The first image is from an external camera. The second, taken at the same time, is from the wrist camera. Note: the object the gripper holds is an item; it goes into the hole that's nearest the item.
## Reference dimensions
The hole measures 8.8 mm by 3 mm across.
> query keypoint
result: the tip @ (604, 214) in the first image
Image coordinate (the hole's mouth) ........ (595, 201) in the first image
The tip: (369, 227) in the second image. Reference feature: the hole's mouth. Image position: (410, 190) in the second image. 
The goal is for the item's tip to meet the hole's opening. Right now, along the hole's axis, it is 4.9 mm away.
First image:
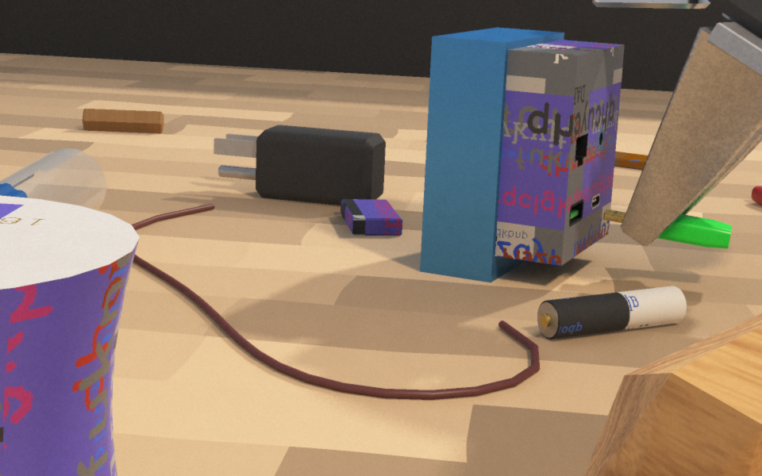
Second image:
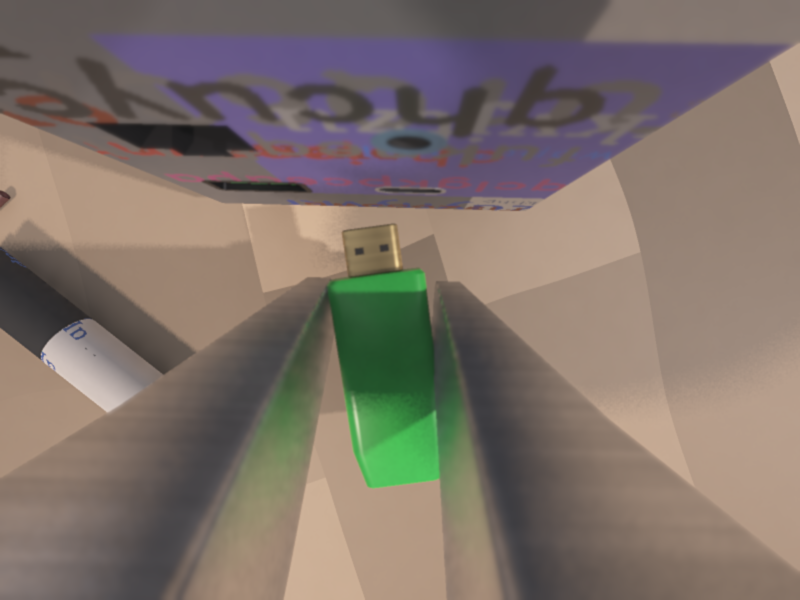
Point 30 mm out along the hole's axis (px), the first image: (688, 213)
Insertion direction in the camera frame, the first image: [-0.91, -0.13, 0.40]
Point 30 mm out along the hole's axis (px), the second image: (403, 402)
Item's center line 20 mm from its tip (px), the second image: (387, 358)
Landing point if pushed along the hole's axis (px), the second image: (370, 193)
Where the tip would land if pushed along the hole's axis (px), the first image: (589, 212)

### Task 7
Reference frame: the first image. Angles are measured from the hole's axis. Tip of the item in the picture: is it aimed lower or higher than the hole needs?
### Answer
higher

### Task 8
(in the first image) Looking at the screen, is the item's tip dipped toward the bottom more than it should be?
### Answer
No

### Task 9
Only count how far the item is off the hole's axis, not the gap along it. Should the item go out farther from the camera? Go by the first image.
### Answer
Yes

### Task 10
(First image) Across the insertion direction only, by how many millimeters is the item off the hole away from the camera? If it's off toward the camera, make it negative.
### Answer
-5.3 mm

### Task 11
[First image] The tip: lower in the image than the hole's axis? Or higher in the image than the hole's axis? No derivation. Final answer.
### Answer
Lower

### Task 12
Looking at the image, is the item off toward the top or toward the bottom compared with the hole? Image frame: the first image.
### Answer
It's off toward the bottom of the image.

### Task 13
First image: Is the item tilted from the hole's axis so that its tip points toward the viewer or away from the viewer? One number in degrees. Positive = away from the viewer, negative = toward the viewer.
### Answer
-10.1

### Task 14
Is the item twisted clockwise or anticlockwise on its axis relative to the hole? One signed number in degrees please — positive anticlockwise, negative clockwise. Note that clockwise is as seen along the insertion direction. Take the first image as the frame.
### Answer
-2.0
